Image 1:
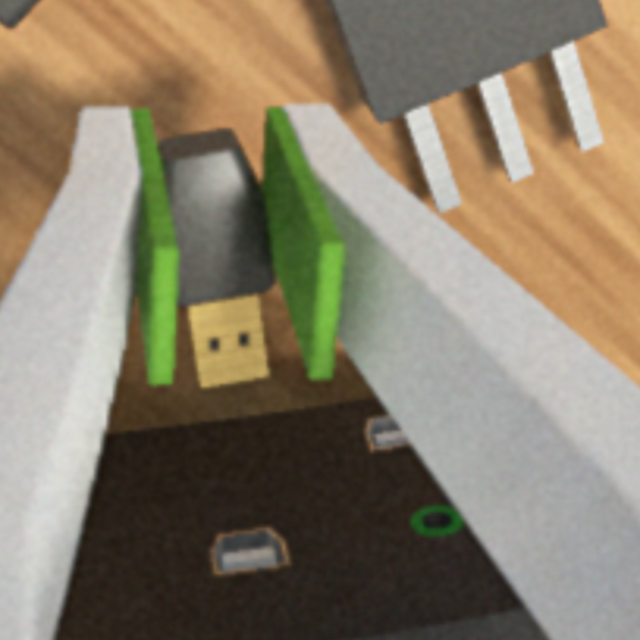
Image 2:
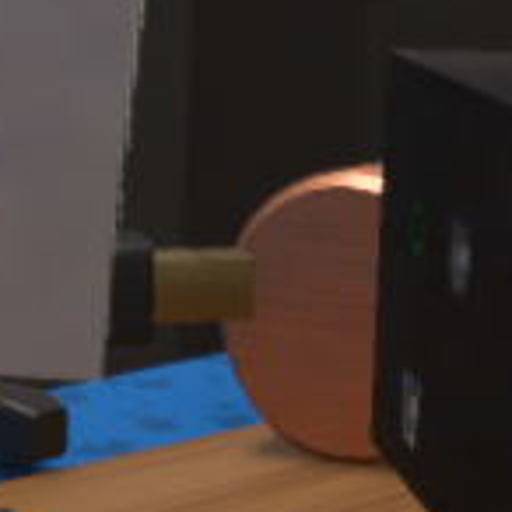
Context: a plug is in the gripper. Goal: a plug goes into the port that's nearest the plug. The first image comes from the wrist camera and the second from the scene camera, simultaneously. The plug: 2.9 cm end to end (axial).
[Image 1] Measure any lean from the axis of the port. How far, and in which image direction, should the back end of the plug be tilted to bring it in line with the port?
3° to the right
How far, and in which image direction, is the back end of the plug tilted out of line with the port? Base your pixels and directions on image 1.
3° to the left
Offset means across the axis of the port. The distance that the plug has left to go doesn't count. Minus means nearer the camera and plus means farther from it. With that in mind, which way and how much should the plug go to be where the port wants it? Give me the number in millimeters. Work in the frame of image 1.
-3 mm
